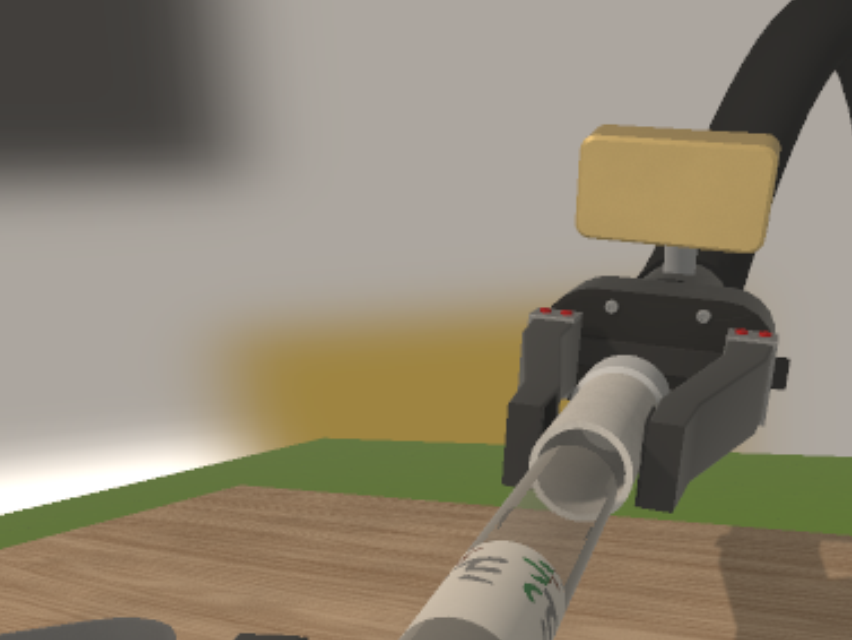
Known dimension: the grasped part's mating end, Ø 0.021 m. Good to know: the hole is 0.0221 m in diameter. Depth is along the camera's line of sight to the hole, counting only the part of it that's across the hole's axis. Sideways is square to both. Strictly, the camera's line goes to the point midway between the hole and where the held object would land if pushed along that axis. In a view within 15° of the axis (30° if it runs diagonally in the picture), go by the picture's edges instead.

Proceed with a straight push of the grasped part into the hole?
Yes. It's lined up and straight, so guide it straight in.
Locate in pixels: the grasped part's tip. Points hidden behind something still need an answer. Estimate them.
(572, 486)
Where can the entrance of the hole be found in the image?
(580, 472)
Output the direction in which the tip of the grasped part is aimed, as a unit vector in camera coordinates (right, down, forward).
[0.32, -0.28, 0.90]
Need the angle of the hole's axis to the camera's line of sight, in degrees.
21.1°
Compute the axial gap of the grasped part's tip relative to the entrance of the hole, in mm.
10.4 mm
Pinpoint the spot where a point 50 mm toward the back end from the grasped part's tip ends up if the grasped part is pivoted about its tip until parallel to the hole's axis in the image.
(520, 571)
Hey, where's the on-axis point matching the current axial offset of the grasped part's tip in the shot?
(571, 485)
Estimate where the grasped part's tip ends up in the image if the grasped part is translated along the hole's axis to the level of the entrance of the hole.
(580, 472)
